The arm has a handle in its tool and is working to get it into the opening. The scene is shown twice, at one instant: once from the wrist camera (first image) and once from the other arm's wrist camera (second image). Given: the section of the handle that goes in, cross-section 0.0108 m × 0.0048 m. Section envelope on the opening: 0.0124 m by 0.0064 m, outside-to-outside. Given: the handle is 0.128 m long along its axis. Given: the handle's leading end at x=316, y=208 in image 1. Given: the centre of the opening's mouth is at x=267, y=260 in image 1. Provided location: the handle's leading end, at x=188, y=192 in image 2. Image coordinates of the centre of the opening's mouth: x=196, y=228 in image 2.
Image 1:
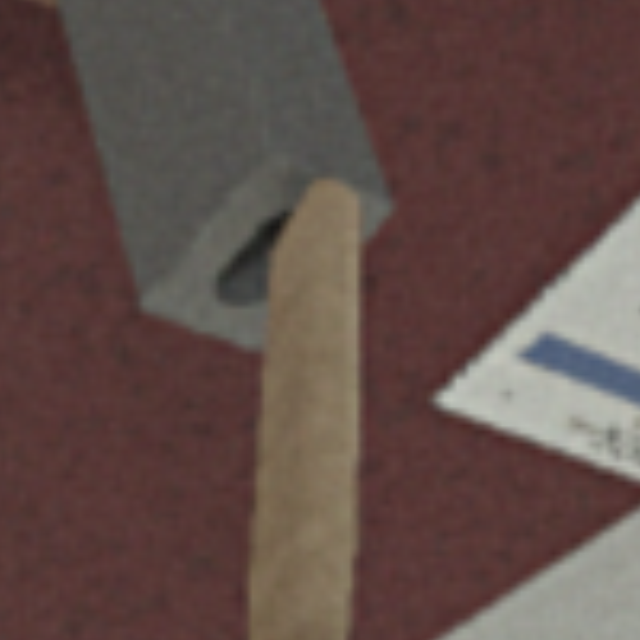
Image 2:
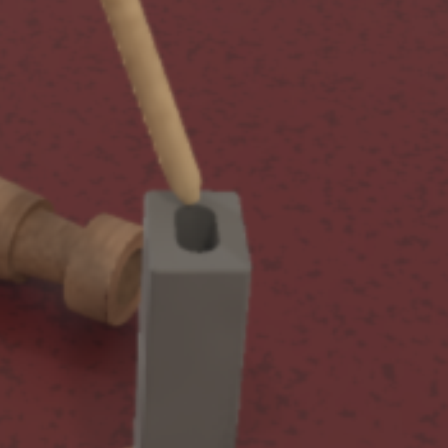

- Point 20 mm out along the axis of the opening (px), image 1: x=321, y=431
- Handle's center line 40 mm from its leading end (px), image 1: x=303, y=518
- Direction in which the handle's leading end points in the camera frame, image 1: [0.02, -0.75, 0.66]
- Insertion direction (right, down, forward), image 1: [-0.24, -0.85, 0.47]
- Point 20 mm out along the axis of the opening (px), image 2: x=204, y=111
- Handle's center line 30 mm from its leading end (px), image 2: x=129, y=26
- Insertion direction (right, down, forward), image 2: [-0.05, 0.90, 0.44]
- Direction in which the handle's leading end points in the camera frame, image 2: [0.29, 0.85, 0.44]
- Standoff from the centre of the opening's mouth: 1.2 mm
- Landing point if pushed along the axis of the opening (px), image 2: x=187, y=199
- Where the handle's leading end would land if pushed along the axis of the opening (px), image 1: x=313, y=199
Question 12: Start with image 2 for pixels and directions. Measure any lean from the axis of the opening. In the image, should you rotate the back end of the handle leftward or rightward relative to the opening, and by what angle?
Rightward, 19°
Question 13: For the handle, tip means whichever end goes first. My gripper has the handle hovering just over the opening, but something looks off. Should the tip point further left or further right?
Further left.
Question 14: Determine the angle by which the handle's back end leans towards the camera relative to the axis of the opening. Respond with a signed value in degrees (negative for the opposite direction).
2
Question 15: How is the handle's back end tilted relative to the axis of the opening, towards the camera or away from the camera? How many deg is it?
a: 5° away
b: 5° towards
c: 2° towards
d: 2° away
c
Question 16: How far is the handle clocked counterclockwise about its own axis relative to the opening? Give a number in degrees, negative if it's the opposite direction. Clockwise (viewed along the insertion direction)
9
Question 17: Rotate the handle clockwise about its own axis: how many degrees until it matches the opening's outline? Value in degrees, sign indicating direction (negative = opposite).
9
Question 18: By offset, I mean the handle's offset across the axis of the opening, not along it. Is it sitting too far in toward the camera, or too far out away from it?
Too far out away from it
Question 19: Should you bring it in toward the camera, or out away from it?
In toward the camera
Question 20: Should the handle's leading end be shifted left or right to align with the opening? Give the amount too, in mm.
Right, 1.6 mm
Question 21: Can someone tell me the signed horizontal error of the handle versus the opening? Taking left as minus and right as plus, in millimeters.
-1.6 mm
